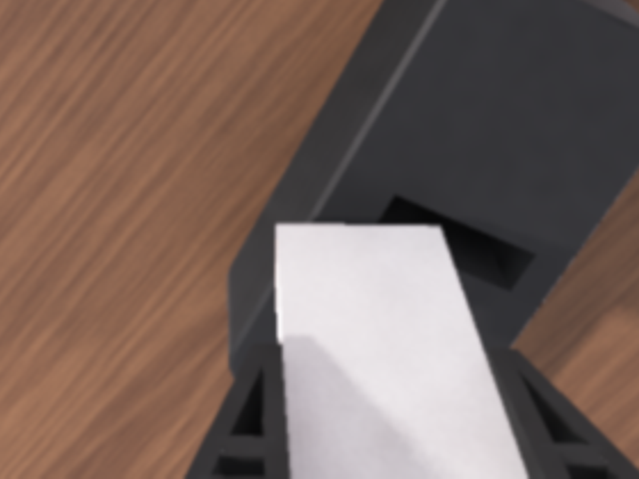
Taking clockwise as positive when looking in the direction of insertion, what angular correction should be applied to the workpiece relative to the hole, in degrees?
26.1°
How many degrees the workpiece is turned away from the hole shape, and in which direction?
26.1° counterclockwise
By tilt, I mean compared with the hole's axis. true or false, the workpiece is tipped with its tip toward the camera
false
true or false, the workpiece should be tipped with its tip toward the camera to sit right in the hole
true
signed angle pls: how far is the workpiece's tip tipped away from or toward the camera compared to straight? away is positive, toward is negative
+2.0°
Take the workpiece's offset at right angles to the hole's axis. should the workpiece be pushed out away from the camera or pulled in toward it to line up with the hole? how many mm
pushed out away from the camera, 7.2 mm
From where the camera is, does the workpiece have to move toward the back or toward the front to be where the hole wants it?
back
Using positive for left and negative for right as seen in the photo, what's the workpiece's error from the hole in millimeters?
+11.6 mm
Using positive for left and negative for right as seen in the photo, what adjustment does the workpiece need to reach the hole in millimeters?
-11.6 mm
